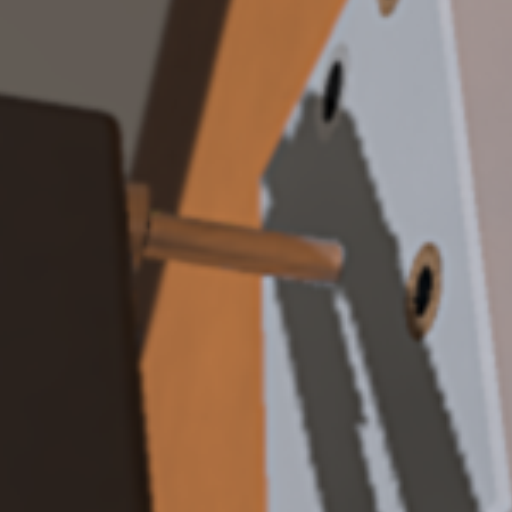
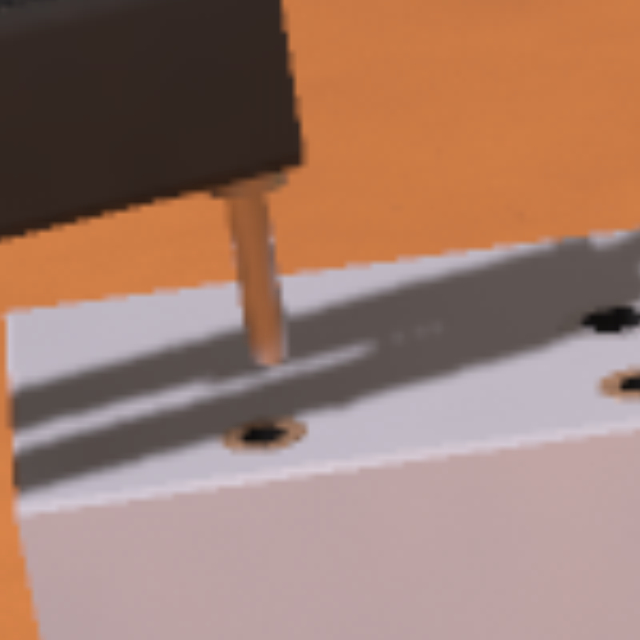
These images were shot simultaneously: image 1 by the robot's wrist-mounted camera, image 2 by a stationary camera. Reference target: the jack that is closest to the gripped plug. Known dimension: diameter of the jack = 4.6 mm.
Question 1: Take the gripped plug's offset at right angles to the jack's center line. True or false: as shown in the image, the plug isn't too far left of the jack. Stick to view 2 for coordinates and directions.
True

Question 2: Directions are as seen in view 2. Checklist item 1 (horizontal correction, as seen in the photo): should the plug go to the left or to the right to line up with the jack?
Left

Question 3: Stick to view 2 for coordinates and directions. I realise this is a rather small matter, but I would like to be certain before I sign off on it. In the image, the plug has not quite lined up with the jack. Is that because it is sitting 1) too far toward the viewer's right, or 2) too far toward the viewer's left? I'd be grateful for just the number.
1

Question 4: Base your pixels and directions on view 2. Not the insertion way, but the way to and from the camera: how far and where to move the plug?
0.9 mm closer to the camera

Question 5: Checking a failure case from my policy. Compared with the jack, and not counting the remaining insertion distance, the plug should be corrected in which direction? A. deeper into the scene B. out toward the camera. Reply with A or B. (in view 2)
B
